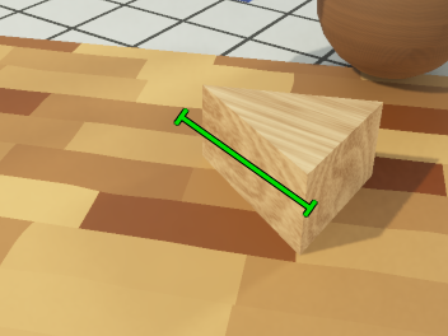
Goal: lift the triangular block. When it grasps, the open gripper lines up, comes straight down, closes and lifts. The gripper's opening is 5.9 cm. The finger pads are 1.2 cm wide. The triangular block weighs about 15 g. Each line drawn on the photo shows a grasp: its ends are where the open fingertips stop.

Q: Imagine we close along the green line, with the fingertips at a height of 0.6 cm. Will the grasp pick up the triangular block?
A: No.
